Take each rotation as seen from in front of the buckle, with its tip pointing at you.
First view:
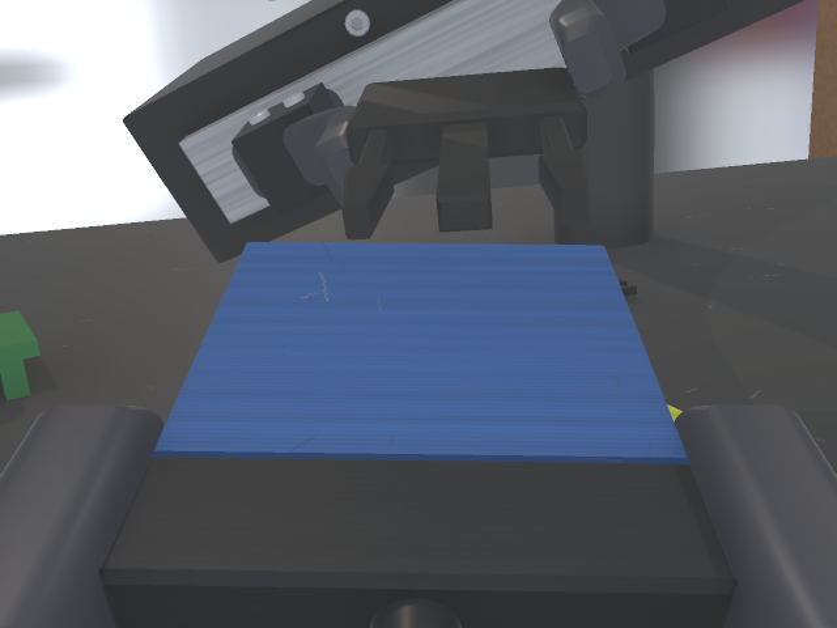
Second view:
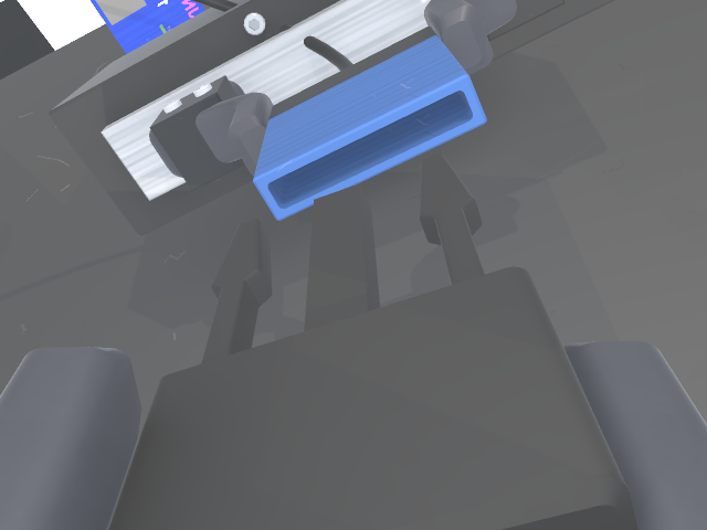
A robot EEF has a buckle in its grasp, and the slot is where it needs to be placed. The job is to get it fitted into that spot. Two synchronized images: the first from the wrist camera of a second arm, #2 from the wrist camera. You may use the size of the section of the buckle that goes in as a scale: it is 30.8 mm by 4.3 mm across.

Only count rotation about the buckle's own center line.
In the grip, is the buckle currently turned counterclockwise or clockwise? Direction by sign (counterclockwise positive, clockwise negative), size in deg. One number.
-20.7
